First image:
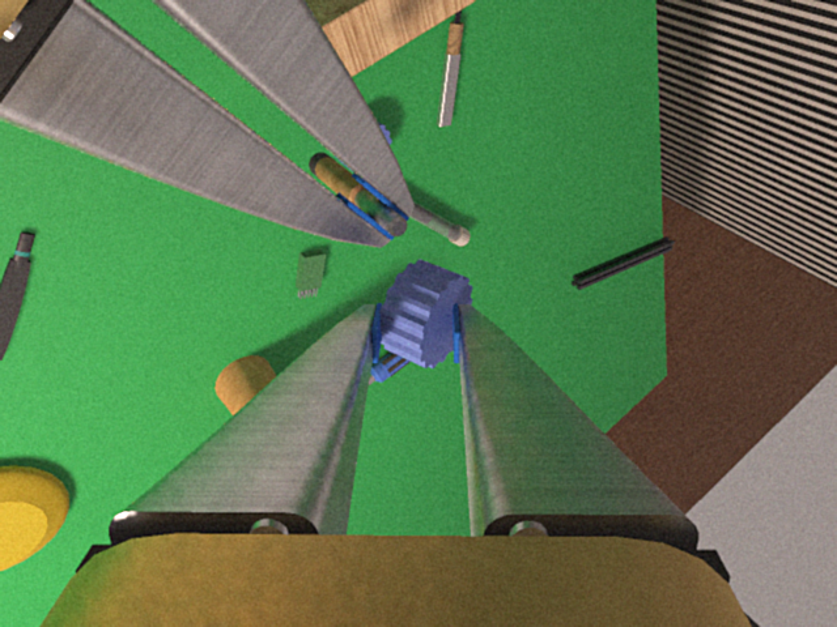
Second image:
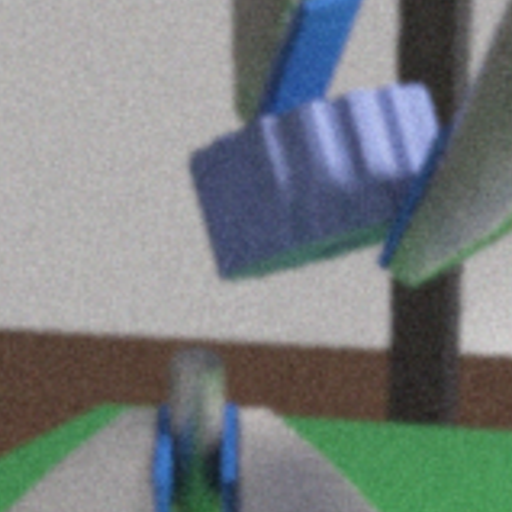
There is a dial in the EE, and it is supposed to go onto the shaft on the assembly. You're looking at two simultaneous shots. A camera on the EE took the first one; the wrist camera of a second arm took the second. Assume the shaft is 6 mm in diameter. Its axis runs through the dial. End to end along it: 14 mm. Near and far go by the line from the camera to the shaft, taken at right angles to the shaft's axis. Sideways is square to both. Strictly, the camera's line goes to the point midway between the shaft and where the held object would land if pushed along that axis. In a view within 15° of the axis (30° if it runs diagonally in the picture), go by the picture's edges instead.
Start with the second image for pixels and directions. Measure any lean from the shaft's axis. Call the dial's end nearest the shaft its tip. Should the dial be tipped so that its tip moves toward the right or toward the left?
Its tip should move toward the left.
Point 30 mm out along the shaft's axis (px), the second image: [193, 82]
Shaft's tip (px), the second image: [196, 355]
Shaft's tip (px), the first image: [399, 227]
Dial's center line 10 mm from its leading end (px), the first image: [435, 317]
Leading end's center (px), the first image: [406, 305]

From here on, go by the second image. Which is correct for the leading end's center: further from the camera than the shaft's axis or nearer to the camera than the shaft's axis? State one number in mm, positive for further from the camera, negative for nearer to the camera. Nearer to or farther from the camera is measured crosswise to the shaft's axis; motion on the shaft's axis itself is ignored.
14

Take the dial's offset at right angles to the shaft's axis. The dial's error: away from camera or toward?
Away from the camera.
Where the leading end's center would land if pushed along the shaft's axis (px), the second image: [337, 308]
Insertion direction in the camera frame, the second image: [0.00, 0.89, 0.46]

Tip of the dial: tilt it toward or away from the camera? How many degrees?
Away, 26°

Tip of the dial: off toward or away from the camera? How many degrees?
Toward, 26°
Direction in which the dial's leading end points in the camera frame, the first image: [-0.83, -0.36, 0.43]
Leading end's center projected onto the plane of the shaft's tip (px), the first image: [395, 294]
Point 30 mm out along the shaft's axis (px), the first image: [449, 268]
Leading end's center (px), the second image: [339, 246]
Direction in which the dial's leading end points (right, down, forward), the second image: [0.27, 0.96, 0.02]

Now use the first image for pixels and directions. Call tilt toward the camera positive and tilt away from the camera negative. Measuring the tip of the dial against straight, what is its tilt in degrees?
+25°

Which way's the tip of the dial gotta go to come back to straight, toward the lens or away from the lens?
Away
